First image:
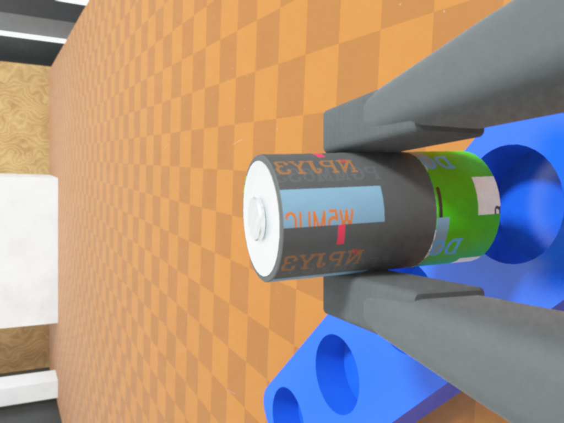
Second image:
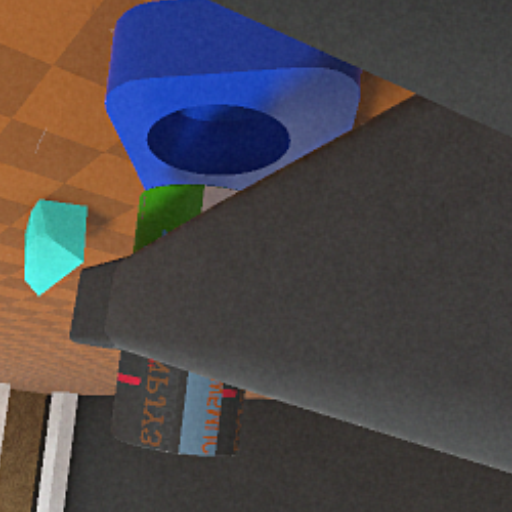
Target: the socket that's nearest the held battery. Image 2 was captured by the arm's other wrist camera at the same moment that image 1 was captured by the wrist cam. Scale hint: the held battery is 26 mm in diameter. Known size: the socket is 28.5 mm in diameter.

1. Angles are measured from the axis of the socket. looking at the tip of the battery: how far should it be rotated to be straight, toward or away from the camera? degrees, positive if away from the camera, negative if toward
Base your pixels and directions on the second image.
+8°
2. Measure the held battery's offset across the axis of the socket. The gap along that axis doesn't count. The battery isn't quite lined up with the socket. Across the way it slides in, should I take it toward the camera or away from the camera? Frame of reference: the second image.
toward
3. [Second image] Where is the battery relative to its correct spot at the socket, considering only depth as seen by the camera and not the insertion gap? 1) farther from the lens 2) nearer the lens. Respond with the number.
1
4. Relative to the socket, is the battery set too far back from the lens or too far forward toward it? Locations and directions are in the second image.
Too far back from the lens, 3.7 mm.
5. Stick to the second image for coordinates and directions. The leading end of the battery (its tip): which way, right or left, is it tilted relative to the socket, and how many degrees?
Right, 2°
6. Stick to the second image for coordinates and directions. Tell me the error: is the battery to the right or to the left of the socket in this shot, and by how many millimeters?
To the left, 1.8 millimeters
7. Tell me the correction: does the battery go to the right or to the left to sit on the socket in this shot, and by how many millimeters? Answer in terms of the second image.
To the right, 1.8 millimeters
